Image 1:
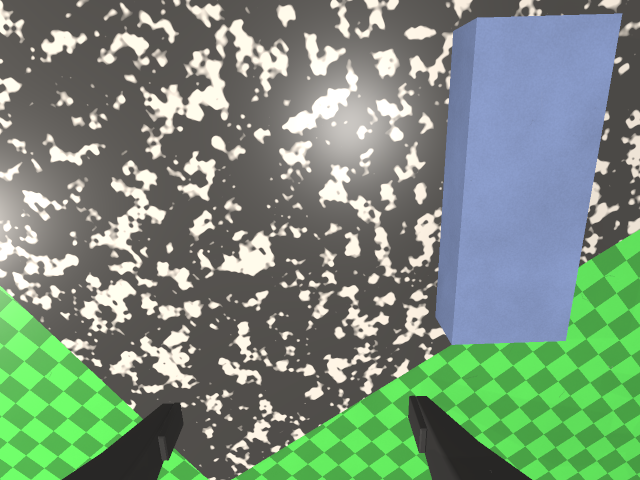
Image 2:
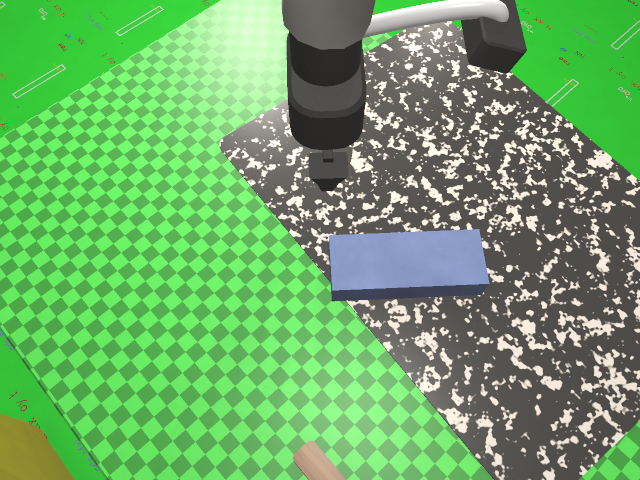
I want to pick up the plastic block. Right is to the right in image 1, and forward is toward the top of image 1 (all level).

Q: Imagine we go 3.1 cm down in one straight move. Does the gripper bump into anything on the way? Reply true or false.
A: false
